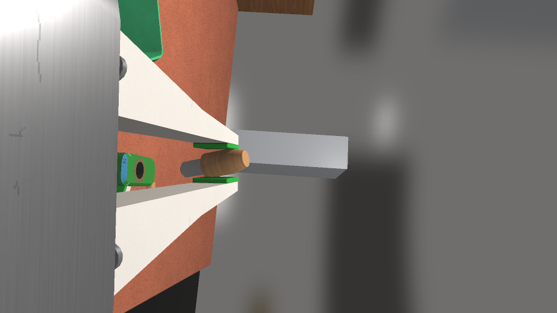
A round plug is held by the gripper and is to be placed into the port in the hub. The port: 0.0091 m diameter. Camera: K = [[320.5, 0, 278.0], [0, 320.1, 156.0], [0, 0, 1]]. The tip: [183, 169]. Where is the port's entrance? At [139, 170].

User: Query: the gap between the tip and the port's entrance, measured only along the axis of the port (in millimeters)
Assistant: 24.0
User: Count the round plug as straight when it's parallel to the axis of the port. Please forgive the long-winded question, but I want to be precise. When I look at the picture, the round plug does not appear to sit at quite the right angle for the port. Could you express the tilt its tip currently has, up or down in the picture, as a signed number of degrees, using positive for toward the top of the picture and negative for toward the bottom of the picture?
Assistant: -10°
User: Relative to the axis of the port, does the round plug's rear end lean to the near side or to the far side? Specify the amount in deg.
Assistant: 18 degrees to the near side
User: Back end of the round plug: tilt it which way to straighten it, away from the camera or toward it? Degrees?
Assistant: Away from the camera, 18°
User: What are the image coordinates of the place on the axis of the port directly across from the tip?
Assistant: [185, 171]
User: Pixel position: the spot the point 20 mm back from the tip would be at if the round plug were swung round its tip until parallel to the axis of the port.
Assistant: [222, 170]
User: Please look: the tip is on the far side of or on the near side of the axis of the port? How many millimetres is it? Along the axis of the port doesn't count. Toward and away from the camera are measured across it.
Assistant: 2.4 mm to the near side
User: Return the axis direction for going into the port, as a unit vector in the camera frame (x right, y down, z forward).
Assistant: [-1.00, -0.02, 0.02]
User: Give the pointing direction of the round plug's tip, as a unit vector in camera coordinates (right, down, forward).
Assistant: [-0.93, 0.17, 0.31]
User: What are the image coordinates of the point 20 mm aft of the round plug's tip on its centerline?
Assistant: [217, 163]
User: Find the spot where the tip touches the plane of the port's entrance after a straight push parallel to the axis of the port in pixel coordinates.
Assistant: [137, 169]
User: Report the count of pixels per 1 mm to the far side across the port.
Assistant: 0.9
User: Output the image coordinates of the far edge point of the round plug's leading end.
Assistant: [187, 169]
